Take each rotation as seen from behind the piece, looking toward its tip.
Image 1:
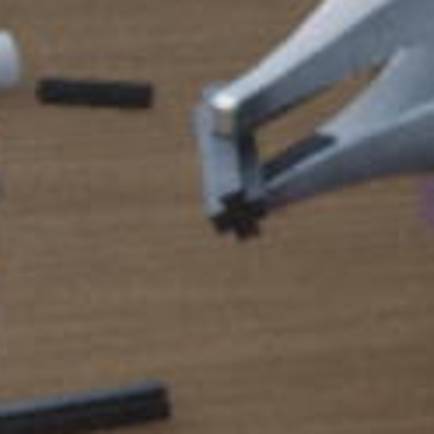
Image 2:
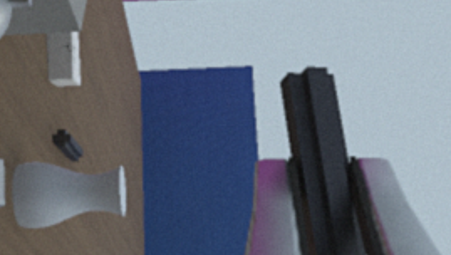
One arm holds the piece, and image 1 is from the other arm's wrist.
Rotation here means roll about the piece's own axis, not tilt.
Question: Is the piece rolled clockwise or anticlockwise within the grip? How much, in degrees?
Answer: Clockwise, 19°
